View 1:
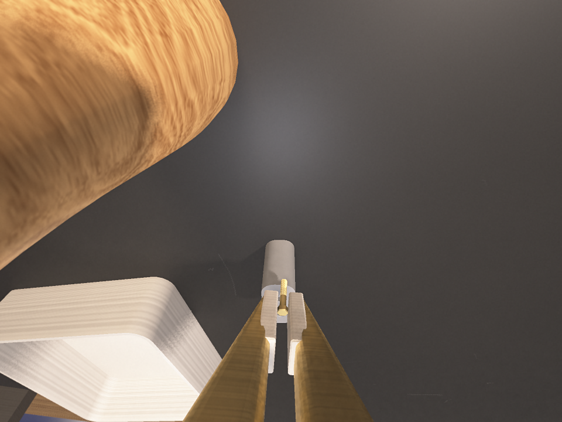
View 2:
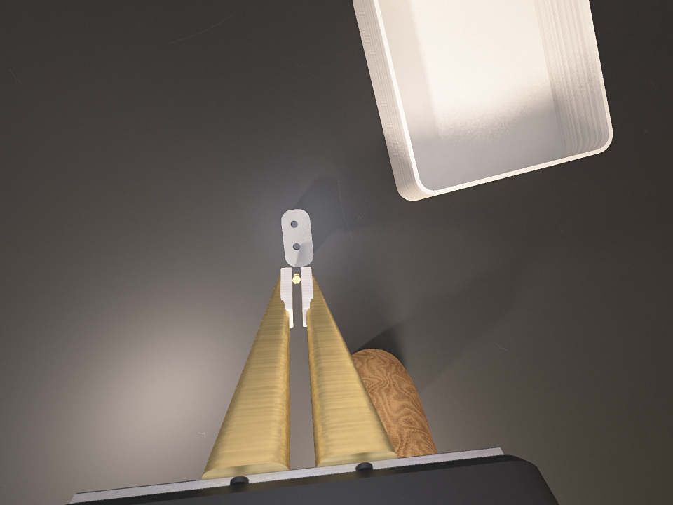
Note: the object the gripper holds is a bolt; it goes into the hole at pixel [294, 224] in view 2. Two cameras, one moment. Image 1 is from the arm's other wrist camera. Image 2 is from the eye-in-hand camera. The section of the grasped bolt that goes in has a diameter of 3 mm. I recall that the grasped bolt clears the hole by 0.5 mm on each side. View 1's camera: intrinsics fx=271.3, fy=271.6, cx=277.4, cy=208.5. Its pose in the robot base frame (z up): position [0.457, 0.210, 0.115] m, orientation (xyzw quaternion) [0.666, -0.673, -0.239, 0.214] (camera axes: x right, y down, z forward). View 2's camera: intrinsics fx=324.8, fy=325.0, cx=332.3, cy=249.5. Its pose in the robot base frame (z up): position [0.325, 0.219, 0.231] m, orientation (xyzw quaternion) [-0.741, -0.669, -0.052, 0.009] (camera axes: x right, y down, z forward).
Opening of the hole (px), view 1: (280, 314)
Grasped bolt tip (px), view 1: (284, 280)
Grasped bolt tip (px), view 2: (296, 275)
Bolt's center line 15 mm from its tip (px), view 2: (296, 279)
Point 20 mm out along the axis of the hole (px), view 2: (293, 223)
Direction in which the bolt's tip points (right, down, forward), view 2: [-0.12, -0.06, 0.99]
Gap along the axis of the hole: 0.001 m
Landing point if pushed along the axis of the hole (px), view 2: (296, 275)
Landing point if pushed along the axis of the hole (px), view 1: (284, 278)
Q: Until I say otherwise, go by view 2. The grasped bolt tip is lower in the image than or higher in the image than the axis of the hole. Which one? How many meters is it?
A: Lower, 0.031 m
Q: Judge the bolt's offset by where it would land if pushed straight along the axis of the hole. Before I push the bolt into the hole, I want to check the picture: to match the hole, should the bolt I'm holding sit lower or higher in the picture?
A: higher
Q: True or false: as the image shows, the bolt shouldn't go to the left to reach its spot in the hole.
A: False
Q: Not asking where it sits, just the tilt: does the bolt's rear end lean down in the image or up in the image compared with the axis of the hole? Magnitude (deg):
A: 0 degrees
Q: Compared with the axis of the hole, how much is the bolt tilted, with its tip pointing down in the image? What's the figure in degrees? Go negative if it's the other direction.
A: 0
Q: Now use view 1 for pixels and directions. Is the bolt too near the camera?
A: Yes
